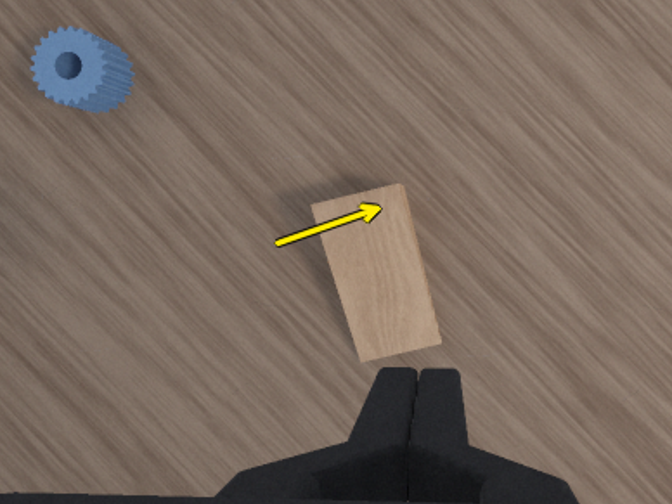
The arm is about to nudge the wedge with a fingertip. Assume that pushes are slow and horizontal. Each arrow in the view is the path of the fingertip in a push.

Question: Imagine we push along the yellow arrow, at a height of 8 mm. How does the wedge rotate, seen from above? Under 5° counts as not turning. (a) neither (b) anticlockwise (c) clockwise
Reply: c
